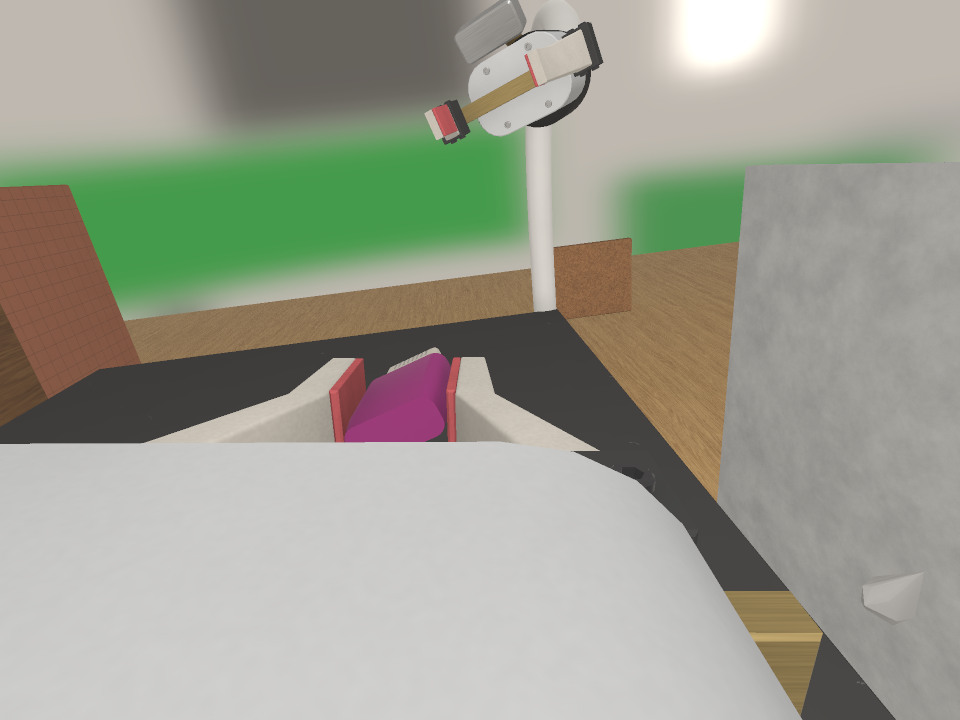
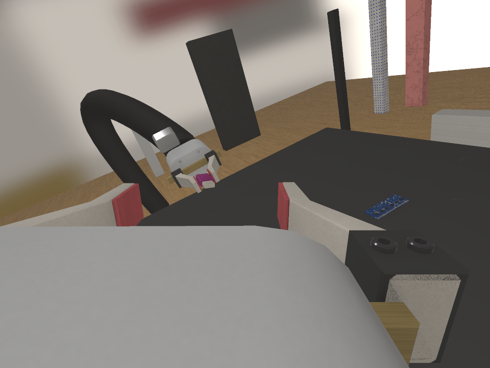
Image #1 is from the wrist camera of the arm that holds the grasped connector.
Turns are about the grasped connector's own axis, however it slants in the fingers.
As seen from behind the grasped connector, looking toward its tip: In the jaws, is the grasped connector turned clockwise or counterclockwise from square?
Counterclockwise
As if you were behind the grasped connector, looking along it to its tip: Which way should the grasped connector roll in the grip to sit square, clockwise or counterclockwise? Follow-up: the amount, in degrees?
Clockwise, 25°
